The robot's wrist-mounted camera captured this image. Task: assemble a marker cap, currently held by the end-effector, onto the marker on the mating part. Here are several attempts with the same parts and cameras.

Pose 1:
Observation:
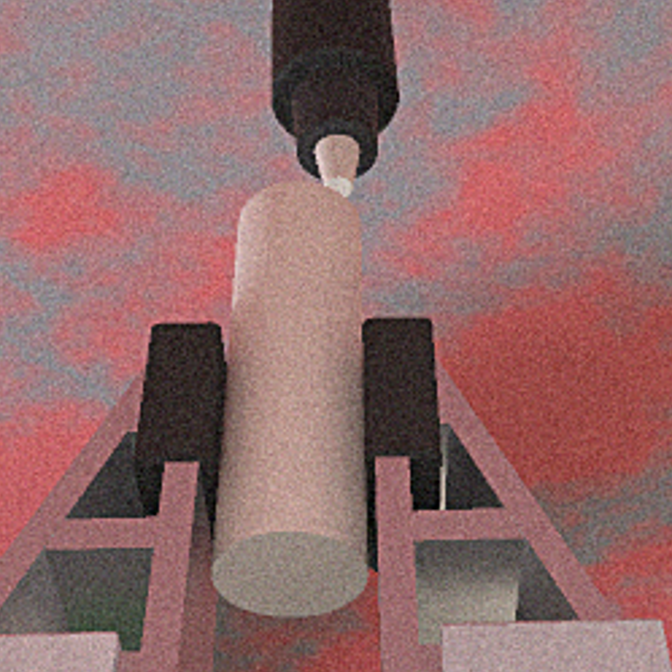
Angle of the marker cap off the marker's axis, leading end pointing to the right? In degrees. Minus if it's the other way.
+1
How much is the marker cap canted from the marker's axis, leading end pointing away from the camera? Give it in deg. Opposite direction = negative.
+1
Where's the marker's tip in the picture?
(338, 187)
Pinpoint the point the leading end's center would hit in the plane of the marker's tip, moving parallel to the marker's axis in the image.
(298, 169)
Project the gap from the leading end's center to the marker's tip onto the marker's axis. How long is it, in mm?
10 mm

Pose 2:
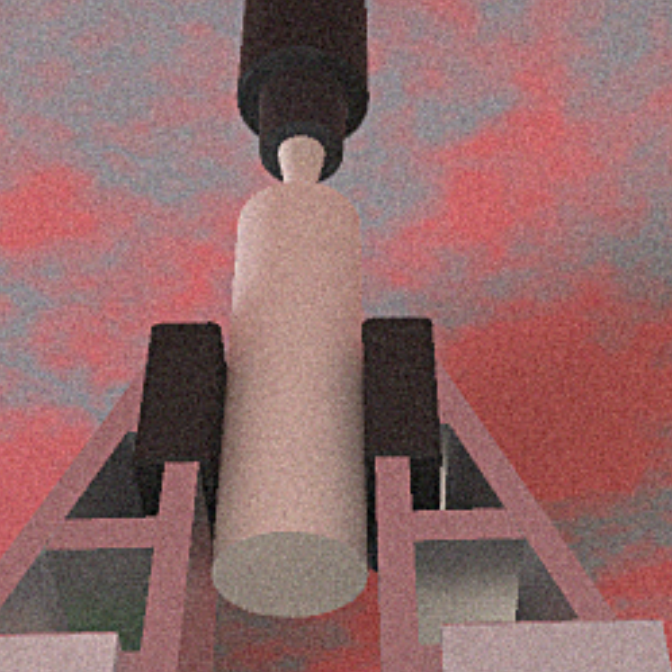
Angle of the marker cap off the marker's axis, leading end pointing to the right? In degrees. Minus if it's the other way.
0
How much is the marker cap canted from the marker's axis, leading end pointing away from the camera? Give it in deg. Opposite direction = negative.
0
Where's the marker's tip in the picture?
(300, 190)
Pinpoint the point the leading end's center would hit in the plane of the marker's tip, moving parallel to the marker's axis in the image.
(300, 190)
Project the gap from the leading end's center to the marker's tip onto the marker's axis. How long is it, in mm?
6 mm

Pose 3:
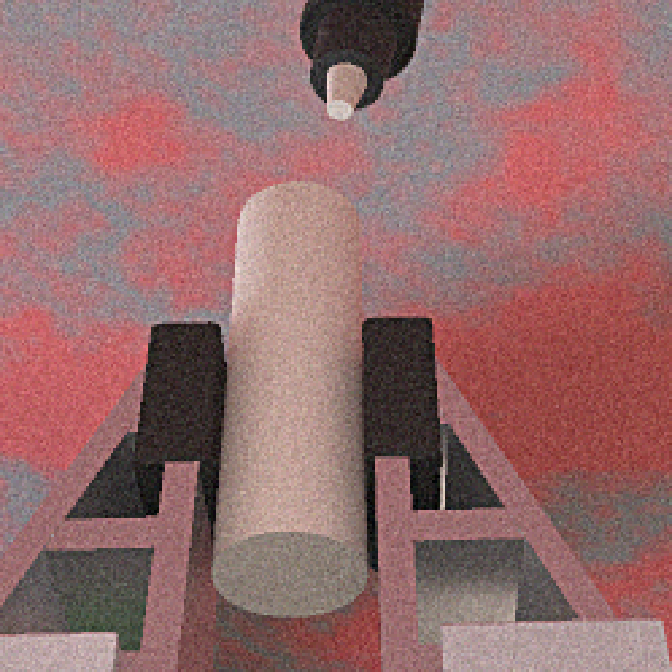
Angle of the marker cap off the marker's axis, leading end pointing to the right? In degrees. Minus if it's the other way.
-9
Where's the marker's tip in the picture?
(339, 110)
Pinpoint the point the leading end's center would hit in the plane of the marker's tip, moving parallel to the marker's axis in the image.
(336, 81)
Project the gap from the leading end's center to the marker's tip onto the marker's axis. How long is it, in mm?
28 mm

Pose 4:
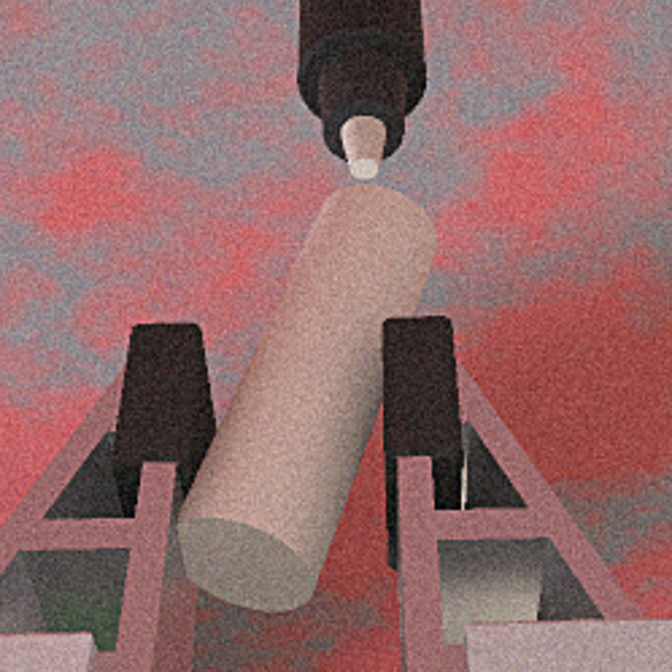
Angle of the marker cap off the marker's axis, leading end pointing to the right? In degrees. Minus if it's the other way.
+17
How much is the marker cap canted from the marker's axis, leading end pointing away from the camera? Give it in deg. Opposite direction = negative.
+1
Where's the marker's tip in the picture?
(364, 168)
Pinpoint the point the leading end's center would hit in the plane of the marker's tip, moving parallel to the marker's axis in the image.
(376, 165)
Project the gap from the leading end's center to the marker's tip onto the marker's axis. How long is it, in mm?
11 mm

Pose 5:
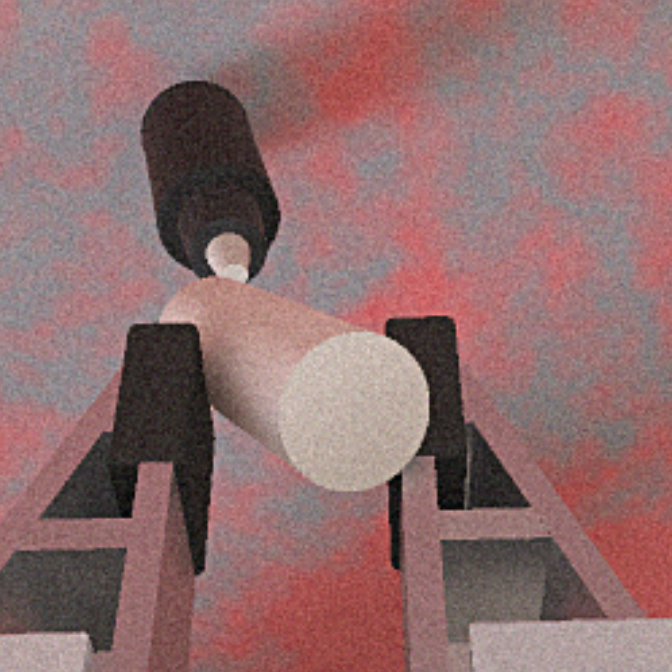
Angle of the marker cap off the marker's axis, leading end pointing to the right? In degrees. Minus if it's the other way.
-14
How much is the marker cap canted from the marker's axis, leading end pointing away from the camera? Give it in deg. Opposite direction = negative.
+17
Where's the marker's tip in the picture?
(234, 276)
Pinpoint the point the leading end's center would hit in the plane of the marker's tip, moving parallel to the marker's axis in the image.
(206, 298)
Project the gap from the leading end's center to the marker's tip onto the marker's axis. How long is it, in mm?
9 mm

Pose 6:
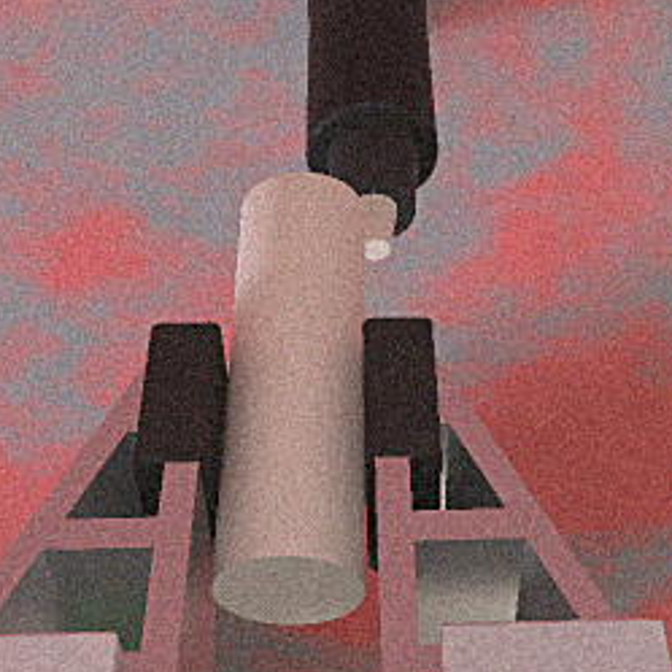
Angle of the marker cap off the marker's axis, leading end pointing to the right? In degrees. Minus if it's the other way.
+1
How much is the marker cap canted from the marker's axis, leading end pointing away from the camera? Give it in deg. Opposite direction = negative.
-6
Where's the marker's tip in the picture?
(375, 249)
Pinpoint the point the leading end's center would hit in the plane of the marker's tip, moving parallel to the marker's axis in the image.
(303, 207)
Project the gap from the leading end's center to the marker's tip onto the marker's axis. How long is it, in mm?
1 mm

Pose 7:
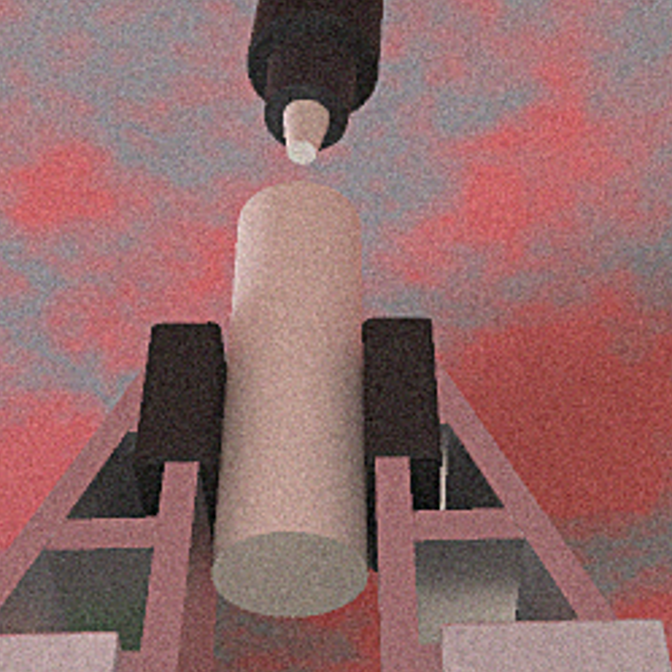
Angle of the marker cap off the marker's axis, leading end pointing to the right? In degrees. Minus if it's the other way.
-4
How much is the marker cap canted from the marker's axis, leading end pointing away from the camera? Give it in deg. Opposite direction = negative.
-2
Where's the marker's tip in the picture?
(301, 152)
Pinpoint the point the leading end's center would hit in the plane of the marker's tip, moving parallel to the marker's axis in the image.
(305, 181)
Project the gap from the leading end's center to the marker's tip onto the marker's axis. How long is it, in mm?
8 mm

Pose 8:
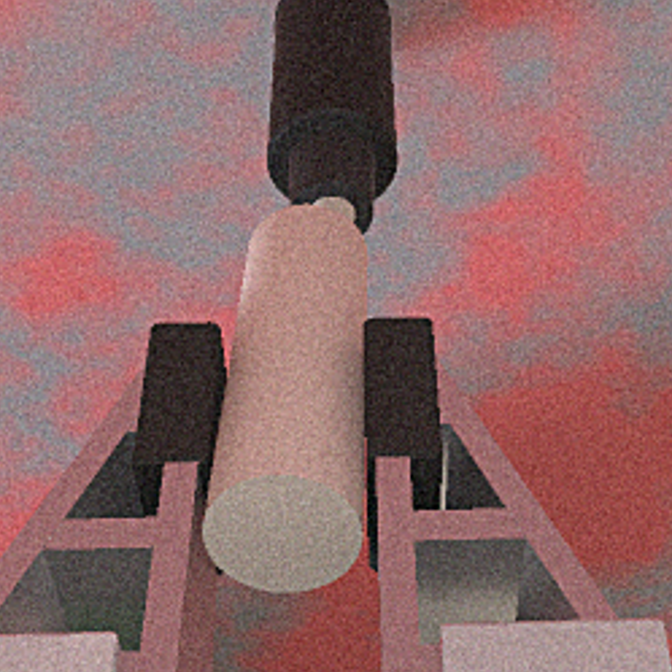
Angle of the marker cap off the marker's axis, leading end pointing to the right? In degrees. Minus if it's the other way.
+2
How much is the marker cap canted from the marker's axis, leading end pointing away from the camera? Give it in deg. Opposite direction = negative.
+9
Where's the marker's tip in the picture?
(331, 250)
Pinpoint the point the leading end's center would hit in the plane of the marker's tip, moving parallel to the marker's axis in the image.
(308, 243)
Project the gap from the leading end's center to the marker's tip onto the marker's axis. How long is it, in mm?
2 mm
